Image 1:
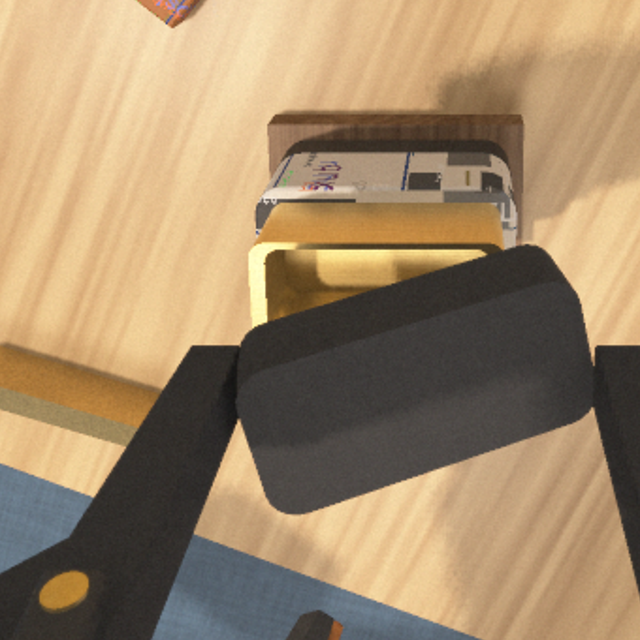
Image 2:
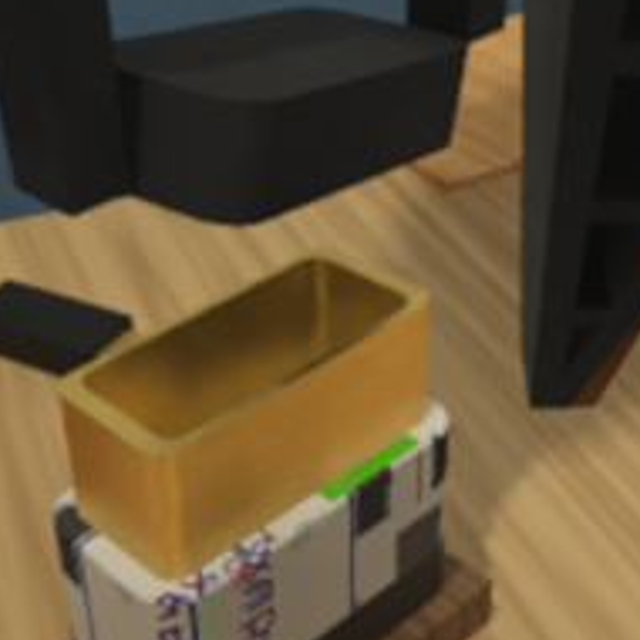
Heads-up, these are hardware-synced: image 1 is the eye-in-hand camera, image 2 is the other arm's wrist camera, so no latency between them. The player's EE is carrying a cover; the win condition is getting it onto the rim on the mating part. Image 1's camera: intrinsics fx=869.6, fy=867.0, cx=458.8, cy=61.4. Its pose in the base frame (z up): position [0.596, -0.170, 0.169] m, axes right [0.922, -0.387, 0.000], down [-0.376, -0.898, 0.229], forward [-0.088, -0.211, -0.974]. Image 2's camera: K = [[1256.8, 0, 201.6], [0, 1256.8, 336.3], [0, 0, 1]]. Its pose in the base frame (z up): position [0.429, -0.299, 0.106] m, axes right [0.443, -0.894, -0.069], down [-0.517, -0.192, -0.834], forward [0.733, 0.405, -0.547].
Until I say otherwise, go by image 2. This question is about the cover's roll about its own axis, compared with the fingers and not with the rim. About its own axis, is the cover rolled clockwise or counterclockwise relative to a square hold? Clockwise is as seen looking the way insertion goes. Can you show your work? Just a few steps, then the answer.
Across its leading end, its midline runs from (192,129) to (365,183)
Square in the fingers, that would run from (206,126) to (351,187)
So it's rolled about 12° counterclockwise
So: Counterclockwise
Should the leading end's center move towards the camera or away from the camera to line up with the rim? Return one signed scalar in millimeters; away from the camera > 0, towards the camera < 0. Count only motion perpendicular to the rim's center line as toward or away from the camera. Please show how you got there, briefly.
Image 2: leading end at (275,155), rim at (250,338)
Image 1: leading end at (411,349), rim at (377,295)
Let g be the gap along the axis, d the offset away from image 2's camera, and s the offset to the right in image 2
s ≈ 4.3 mm
In image 2 it looks 22.4 mm out along the axis: 0.83 g + 0.55 d - 0.01 s = 22.4
In image 1 it looks 7.7 mm out along the axis: 0.48 g - 0.75 d + 0.45 s = 7.7
Solving: g = 22.6 mm, d = 6.8 mm
So: -6.8
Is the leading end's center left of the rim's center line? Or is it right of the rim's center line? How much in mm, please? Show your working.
Leading end at (275,155), rim at (250,338)
Gap along the axis ≈ 22.5 mm
Pushed straight on, it lands at (281,309)
Its miss has a component of 32.8 px right
Scale that way ≈ 7.65 px/mm
Offset = 32.8 / 7.65 = 4.3 mm
So: Right, 4.3 mm
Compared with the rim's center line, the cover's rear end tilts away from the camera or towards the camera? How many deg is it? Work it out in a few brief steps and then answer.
If it were straight, the cover would be seen about 65° from end-on
It's seen about 73° from end-on
Its rear end leans 73 - 65 = 8° away from the camera, so its leading end points towards the camera
So: Away, 8°
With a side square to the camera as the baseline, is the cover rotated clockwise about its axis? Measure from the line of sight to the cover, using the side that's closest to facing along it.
Yes
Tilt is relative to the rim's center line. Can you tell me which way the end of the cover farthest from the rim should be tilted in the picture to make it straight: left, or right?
Left
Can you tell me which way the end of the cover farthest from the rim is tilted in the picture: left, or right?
Right
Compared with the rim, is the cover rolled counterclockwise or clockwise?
Counterclockwise
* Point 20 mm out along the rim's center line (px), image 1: (367,353)
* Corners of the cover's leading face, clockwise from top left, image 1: (230,331), (547,235), (574,366), (274,464)
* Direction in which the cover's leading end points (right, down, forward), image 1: [-0.21, -0.23, 0.95]
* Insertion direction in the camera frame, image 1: [0.00, -0.23, 0.97]
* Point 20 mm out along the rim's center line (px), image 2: (242,200)
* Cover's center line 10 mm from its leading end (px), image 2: (285,75)
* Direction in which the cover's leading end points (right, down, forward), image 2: [-0.10, 0.90, 0.43]
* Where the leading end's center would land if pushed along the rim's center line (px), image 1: (417,285)
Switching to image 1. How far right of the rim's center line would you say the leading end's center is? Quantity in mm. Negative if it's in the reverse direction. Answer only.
7.3
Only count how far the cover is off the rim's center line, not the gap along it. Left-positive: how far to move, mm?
7.3 mm
